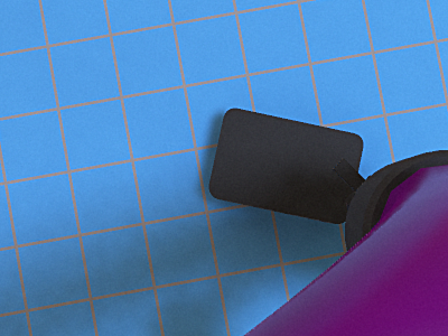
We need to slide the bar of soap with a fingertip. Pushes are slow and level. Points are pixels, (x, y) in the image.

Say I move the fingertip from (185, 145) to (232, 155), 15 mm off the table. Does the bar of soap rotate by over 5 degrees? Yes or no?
No
